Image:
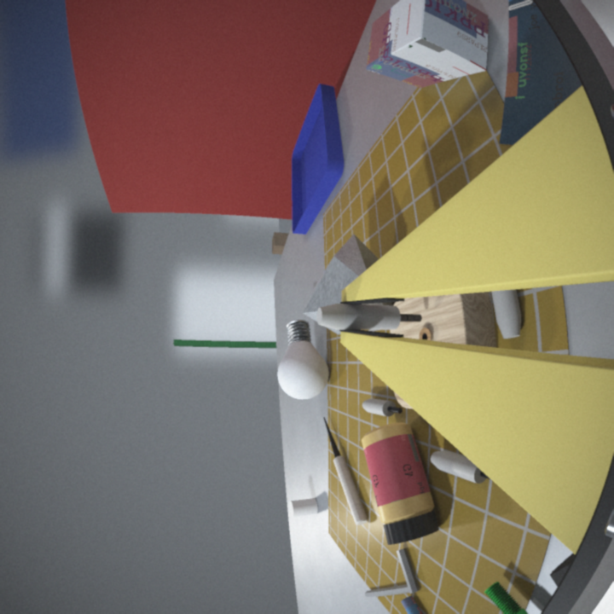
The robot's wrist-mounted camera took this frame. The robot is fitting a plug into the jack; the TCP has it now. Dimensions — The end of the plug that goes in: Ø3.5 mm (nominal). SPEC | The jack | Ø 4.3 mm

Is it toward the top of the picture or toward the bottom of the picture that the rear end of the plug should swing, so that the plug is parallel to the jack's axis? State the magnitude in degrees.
0.0°
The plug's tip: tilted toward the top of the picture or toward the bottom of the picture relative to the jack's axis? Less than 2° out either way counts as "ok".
ok
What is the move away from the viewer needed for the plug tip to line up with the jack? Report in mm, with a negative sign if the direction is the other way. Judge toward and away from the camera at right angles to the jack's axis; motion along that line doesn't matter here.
-1
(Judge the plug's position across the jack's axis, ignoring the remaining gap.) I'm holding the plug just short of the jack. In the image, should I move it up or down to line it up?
down
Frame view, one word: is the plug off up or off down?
up
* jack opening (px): (424, 337)
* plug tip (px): (420, 318)
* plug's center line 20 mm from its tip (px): (382, 317)
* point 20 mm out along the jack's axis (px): (387, 338)
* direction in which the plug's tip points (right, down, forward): [0.97, 0.03, 0.26]
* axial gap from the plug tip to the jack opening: 2 mm
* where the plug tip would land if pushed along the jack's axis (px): (424, 318)
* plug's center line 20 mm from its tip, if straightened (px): (382, 317)
